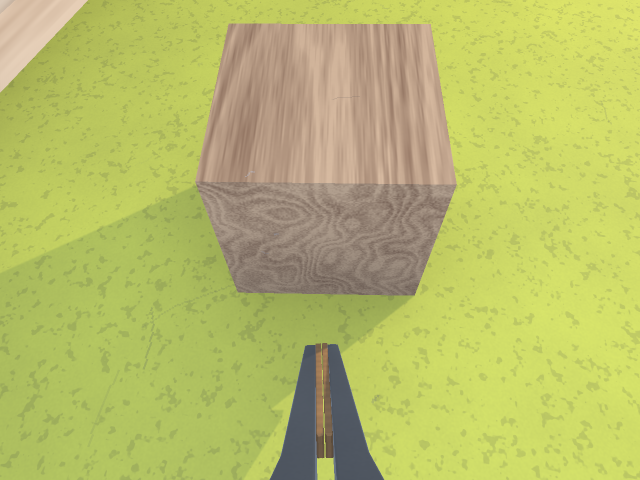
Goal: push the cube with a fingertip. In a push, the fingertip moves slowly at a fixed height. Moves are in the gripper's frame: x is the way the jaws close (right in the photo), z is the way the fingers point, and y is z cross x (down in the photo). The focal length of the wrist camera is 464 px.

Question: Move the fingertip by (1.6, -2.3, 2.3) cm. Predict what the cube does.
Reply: It slides, and turns counterclockwise by about 15° (seen from above).

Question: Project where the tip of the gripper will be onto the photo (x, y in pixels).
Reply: (371, 241)

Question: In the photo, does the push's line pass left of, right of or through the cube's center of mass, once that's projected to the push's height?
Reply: Right of it
